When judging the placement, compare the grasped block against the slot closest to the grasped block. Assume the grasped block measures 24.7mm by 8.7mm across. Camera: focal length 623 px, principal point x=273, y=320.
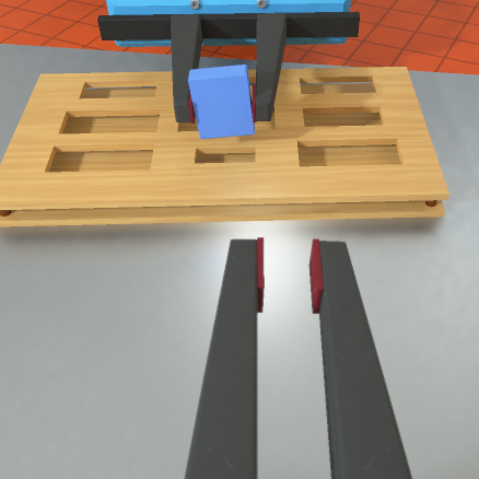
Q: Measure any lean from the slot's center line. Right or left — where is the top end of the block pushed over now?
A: It is pushed over to the left.
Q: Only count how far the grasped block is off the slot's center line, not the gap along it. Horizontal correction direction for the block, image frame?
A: left
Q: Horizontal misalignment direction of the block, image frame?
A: right
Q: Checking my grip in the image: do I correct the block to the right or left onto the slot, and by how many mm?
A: Left, 2.0 mm
